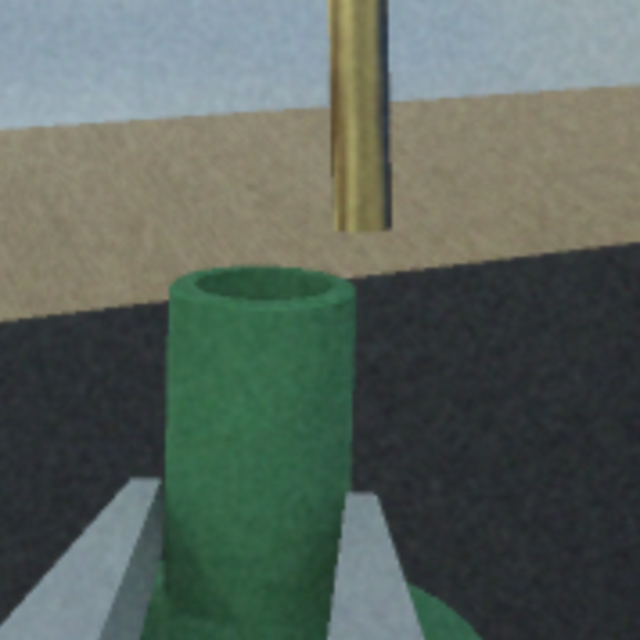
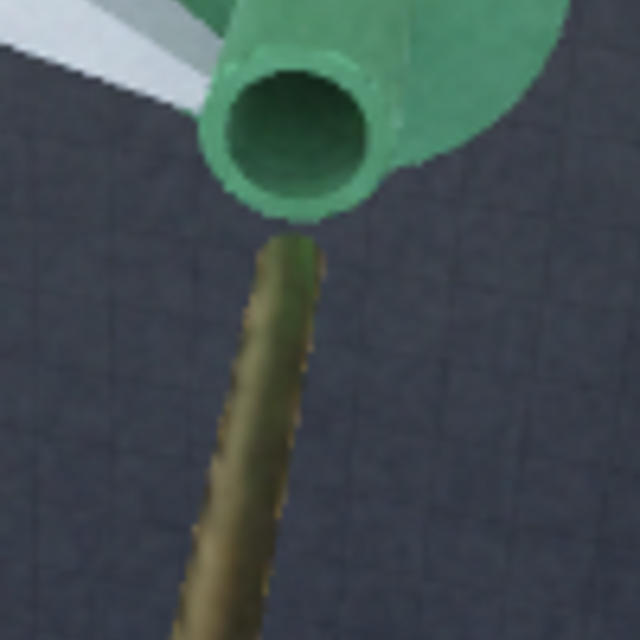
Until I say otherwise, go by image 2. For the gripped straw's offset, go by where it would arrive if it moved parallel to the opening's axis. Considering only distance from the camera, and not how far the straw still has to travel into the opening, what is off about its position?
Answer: It is too far from the camera

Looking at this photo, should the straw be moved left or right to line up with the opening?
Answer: It should be moved left.

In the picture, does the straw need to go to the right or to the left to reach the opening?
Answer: It needs to go to the left.

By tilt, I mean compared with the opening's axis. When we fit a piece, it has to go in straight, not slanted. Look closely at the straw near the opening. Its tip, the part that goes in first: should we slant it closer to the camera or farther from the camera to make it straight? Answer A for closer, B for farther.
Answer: A

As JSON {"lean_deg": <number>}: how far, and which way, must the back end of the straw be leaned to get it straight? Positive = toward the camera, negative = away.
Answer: {"lean_deg": -3}

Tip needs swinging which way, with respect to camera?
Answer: Toward the camera.
